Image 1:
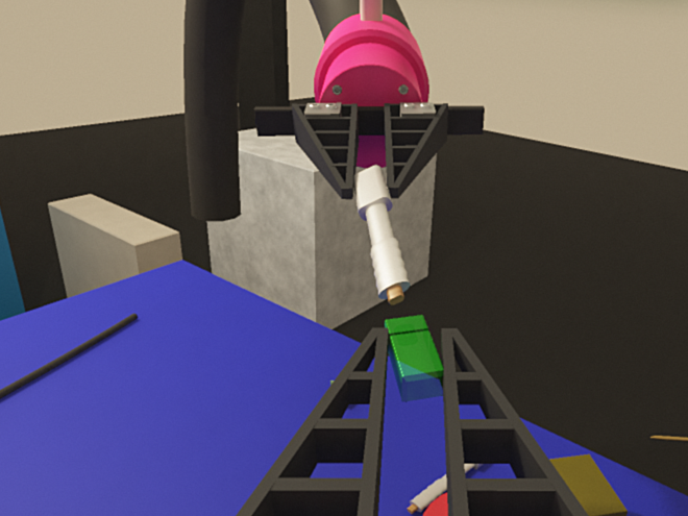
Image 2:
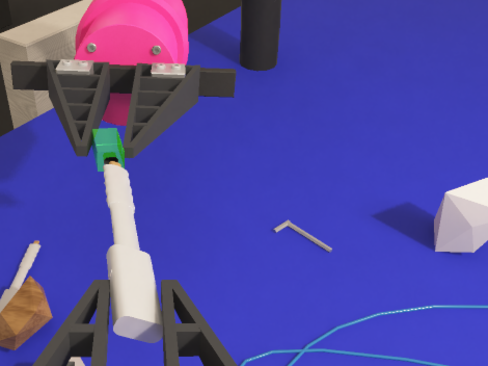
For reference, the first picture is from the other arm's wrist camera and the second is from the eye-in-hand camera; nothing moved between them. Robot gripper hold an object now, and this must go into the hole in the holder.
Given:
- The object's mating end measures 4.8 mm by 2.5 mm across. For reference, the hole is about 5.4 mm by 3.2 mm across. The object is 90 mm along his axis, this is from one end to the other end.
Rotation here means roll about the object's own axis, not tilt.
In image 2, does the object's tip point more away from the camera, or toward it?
away

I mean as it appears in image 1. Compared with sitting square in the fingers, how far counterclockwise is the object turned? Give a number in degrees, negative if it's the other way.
24

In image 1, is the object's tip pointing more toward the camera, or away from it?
toward
